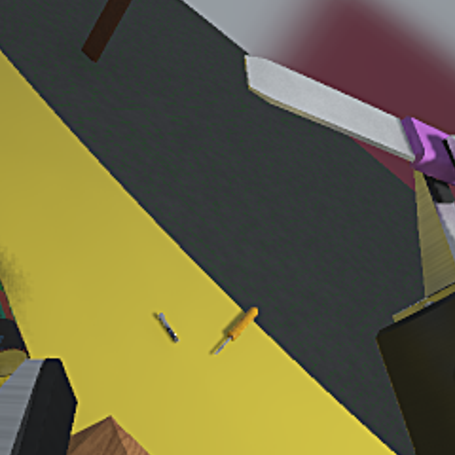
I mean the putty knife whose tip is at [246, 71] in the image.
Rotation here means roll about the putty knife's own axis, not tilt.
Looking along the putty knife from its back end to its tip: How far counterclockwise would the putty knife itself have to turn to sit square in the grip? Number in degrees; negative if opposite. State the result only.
10

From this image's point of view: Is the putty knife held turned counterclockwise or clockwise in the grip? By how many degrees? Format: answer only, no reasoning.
counterclockwise, 10 deg

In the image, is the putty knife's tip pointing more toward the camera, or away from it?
toward

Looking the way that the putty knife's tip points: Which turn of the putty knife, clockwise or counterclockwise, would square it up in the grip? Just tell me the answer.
counterclockwise

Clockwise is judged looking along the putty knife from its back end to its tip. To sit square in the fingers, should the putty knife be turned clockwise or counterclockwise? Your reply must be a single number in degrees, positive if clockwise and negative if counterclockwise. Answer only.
-10
